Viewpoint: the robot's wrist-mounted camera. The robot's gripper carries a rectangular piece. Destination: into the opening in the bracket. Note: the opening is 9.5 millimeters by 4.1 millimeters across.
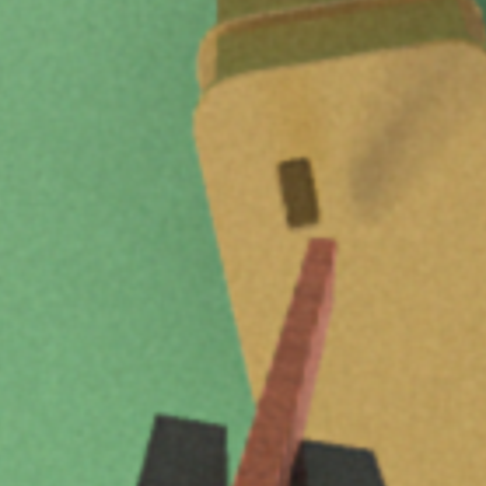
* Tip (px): [321, 273]
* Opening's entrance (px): [299, 194]
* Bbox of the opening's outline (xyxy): [276, 158, 322, 230]
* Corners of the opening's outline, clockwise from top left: [276, 164], [309, 158], [322, 225], [289, 230]
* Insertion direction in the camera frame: [-0.02, -0.38, 0.92]
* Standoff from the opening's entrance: 12.9 mm
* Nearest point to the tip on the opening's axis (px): [303, 250]
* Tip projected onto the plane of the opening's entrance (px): [315, 217]
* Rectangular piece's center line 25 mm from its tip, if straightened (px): [333, 405]

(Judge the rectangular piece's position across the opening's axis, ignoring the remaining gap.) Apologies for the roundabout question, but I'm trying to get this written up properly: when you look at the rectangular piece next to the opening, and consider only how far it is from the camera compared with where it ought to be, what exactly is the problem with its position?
It's too far from the camera

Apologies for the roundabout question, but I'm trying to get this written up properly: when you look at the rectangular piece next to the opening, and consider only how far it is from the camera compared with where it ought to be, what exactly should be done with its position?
Move it closer to the camera

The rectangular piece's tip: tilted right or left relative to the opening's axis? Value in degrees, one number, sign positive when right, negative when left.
+6

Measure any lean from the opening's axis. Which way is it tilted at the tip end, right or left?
right

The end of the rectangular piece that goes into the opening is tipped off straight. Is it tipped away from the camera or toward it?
away

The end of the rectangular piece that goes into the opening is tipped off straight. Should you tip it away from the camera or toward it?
toward

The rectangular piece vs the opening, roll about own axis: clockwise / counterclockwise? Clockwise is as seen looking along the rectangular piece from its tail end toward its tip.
Clockwise

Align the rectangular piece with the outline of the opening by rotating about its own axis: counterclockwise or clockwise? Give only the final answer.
Counterclockwise
